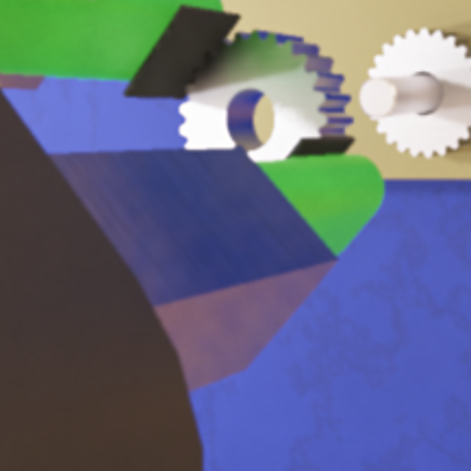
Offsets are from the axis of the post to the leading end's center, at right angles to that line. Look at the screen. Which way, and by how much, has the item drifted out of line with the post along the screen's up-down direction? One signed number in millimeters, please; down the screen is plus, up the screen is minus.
+2.5 mm
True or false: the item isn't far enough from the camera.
True
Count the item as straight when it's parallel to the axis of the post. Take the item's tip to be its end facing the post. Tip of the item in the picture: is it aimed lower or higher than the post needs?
lower
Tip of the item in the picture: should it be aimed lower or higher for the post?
higher
